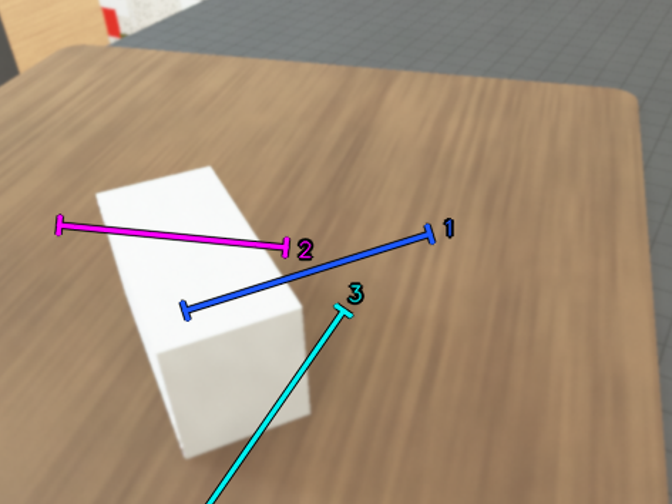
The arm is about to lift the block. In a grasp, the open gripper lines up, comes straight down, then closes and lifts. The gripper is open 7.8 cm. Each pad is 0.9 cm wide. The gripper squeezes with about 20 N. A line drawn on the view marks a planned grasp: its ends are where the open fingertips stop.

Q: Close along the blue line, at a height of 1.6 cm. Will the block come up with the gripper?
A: No
